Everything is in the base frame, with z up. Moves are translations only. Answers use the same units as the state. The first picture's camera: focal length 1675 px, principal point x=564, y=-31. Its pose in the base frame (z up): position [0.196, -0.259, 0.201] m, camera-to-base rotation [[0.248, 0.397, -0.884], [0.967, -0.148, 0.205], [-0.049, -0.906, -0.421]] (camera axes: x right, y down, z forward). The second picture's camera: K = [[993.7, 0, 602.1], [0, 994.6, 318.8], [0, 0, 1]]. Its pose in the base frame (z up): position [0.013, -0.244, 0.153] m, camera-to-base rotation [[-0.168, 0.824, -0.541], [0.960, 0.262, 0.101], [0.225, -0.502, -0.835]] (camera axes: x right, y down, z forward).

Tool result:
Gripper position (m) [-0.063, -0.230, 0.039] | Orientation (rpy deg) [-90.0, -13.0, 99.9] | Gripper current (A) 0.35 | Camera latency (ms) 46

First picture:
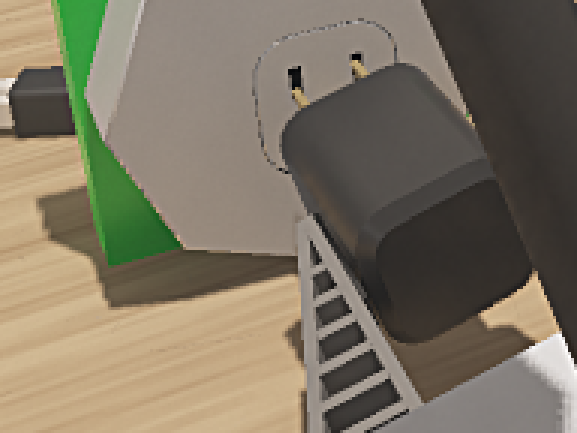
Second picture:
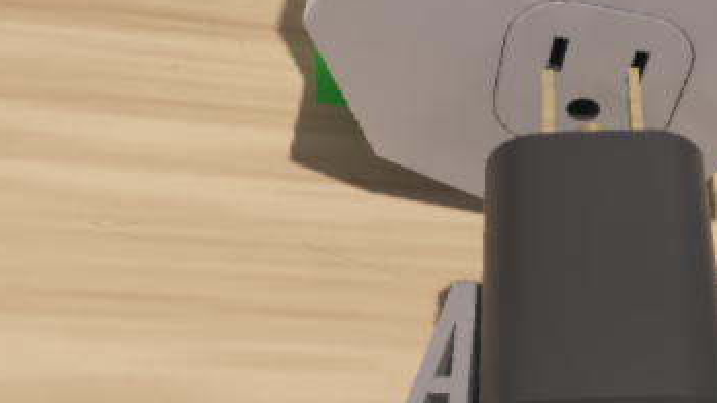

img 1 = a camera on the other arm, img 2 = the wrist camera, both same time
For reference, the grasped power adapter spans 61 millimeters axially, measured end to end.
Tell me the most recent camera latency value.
46 ms
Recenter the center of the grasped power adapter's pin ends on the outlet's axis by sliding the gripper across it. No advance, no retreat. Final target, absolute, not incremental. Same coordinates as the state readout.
[-0.063, -0.230, 0.039]
